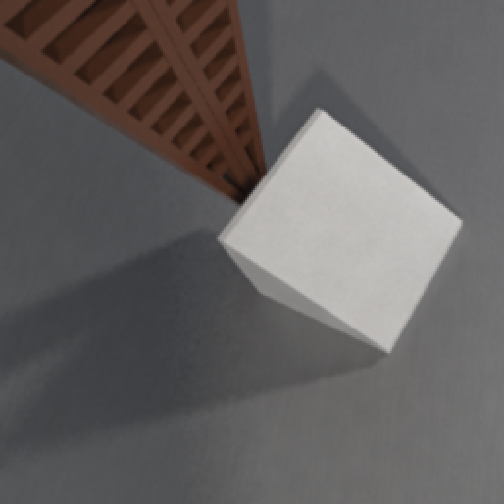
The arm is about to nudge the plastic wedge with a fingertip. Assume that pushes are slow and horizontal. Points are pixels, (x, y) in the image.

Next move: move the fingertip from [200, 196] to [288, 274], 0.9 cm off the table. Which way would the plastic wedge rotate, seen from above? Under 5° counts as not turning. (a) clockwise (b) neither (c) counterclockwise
c
